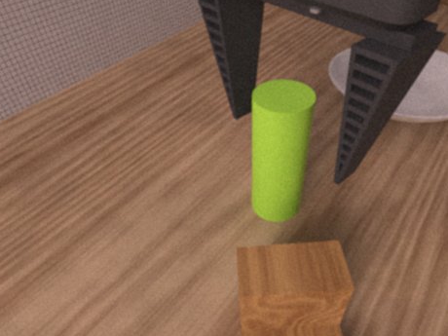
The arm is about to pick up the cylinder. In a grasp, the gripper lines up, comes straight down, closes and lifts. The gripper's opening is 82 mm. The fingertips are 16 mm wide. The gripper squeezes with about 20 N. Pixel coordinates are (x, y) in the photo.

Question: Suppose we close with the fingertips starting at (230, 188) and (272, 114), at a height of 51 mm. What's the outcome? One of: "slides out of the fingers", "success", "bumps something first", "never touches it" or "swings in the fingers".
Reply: success
